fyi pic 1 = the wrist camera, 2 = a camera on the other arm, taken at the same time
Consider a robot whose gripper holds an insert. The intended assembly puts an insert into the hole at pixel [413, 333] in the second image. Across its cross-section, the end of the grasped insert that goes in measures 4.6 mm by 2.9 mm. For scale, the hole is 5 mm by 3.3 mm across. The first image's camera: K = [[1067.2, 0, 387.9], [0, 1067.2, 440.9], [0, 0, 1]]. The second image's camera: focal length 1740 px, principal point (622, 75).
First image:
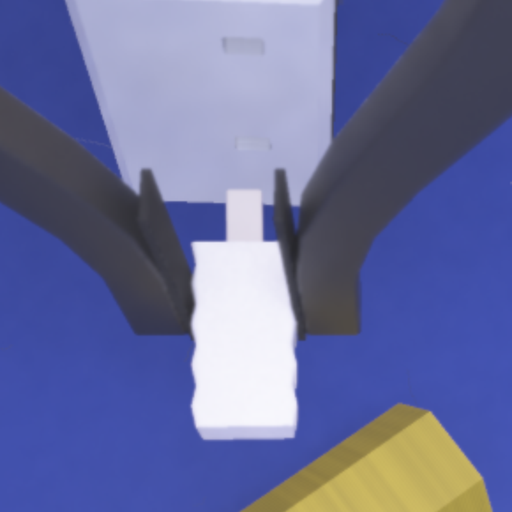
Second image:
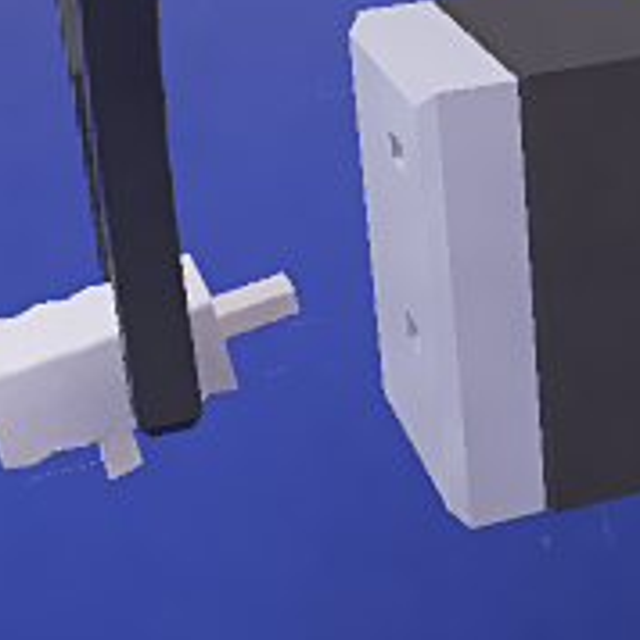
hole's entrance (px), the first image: (252, 143)
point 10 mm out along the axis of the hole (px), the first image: (250, 207)

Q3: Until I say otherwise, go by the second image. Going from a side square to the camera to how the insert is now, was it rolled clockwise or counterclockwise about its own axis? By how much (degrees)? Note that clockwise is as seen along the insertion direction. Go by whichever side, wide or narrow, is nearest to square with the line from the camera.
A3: Hard to tell from this view: somewhere between 35.0 degrees clockwise and 3.0 degrees counterclockwise. A closer look or another angle would help.
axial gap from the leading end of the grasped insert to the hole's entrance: 12.4 mm
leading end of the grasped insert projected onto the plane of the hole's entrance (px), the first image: (248, 111)
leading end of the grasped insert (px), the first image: (244, 193)

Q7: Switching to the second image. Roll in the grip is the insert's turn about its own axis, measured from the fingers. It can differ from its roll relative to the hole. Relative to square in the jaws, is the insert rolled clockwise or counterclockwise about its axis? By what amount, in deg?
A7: 4.4 degrees clockwise
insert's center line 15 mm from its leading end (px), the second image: (149, 342)
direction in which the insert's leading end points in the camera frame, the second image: [0.90, -0.30, 0.32]

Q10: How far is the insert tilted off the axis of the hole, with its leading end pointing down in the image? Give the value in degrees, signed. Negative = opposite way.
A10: -8.5

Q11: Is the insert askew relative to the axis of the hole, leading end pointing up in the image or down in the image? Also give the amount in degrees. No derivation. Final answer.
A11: 8.5 degrees up
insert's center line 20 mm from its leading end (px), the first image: (245, 343)
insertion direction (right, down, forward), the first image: [0.00, -0.95, 0.30]
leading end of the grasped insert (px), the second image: (291, 292)
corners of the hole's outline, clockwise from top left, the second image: (406, 310), (418, 329), (421, 357), (409, 337)

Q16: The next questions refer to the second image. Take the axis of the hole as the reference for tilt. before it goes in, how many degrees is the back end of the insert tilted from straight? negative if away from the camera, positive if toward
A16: -1.7°
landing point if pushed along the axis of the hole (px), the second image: (407, 269)
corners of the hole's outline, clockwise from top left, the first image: (234, 136), (270, 137), (271, 150), (235, 149)
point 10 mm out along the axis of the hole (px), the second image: (322, 353)
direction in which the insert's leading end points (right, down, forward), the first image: [-0.03, -0.99, 0.15]

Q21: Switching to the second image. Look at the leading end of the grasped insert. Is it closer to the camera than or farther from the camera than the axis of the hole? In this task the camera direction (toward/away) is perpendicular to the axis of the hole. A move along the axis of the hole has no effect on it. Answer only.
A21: closer

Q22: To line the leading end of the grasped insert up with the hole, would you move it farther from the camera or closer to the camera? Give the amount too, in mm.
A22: 3.2 mm farther

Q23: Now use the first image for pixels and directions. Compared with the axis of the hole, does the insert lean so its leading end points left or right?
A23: left

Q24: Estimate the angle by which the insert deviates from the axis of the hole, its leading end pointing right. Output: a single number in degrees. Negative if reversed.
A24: -2.9
